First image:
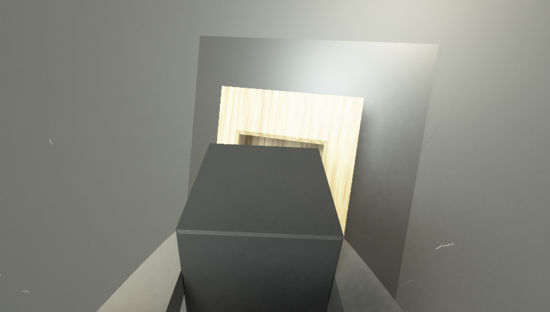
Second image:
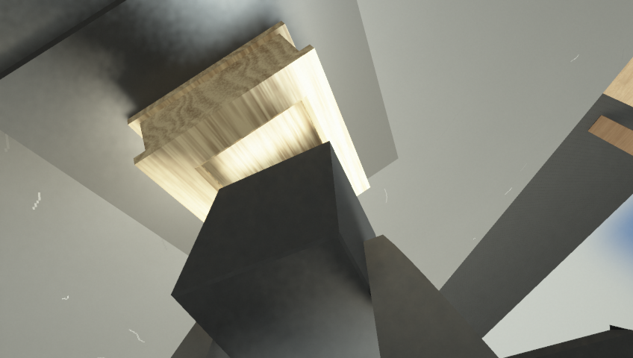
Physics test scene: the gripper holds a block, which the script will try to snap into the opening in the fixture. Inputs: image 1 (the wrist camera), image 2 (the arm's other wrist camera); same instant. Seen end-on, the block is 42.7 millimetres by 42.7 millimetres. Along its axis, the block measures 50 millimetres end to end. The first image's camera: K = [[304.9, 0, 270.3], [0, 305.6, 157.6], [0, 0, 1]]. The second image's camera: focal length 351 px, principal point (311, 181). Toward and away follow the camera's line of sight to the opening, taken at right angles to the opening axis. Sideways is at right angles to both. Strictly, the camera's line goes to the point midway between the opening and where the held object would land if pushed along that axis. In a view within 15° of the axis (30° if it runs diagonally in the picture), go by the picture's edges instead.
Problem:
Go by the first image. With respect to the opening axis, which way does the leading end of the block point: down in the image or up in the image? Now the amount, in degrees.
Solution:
up, 29°
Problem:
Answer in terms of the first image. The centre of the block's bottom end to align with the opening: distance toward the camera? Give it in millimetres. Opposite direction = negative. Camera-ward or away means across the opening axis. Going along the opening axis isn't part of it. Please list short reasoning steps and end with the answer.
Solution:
The first image: leading end at (262, 189), opening at (274, 182)
The second image: leading end at (300, 211), opening at (278, 170)
Let g be the gap along the axis, d the offset away from the first image's camera, and s the offset downward in the first image
s ≈ -0.2 mm
In the first image it looks 5.8 mm out along the axis: 0.32 g + 0.95 d = 5.8
In the second image it looks 16.9 mm out along the axis: 0.7 g - 0.48 d - 0.53 s = 16.9
Solving: g = 22.9 mm, d = -1.6 mm
Final answer: -1.6
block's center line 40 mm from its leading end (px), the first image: (258, 263)
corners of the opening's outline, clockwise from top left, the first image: (237, 133), (323, 144), (311, 233), (230, 216)
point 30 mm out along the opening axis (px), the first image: (254, 195)
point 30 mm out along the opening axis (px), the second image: (309, 221)
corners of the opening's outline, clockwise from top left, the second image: (202, 168), (303, 102), (338, 172), (258, 225)
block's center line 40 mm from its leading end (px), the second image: (295, 295)
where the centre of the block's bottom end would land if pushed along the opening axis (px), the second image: (277, 174)
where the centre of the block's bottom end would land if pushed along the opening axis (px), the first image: (276, 180)
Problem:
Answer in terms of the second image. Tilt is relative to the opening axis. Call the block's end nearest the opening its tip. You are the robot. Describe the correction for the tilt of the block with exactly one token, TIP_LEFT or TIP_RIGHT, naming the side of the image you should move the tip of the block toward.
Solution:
TIP_LEFT
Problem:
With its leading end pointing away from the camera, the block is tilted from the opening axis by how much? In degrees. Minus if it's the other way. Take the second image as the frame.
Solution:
22
